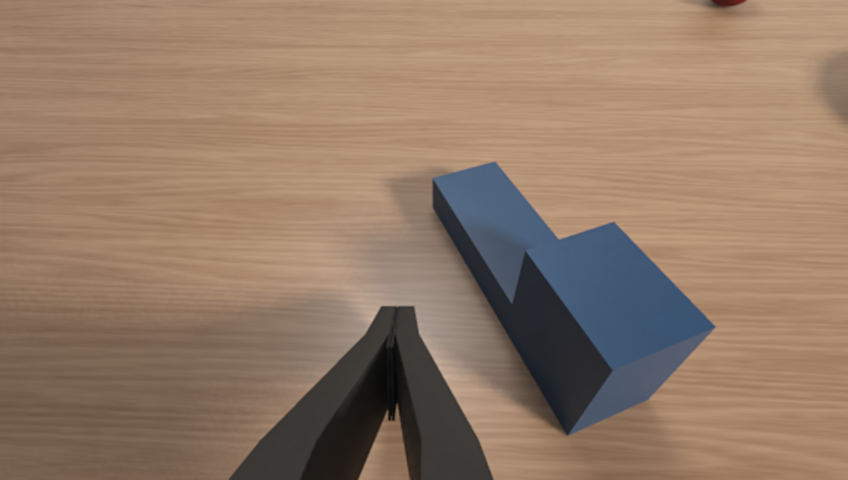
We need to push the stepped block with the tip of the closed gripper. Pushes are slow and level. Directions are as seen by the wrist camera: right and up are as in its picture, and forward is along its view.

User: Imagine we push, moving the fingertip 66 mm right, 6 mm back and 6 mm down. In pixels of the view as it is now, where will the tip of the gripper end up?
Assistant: [607, 358]

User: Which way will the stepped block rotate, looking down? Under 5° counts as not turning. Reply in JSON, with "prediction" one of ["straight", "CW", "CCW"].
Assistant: {"prediction": "CCW"}
